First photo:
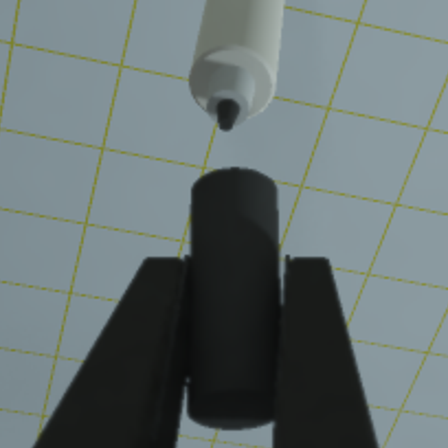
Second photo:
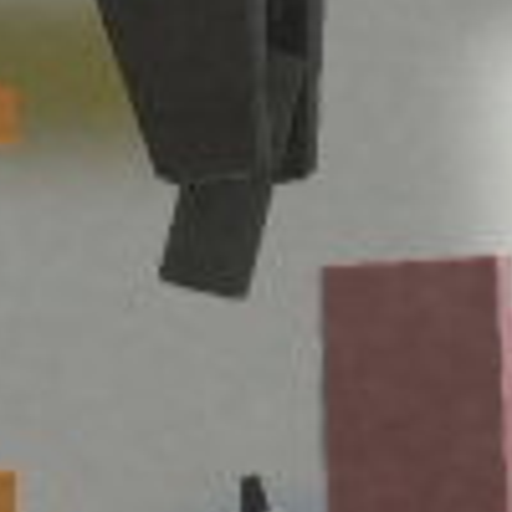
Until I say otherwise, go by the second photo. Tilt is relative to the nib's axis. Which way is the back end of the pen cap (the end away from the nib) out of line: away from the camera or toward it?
Toward it

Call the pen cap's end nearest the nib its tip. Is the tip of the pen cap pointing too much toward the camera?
No

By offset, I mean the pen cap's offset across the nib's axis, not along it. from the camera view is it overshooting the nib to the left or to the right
to the left

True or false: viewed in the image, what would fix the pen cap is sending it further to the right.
True

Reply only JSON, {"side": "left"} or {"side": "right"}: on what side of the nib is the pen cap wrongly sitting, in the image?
{"side": "left"}

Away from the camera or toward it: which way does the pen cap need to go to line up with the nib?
toward

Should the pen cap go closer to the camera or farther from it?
Closer

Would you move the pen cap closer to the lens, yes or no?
Yes

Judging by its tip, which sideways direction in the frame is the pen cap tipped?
Left
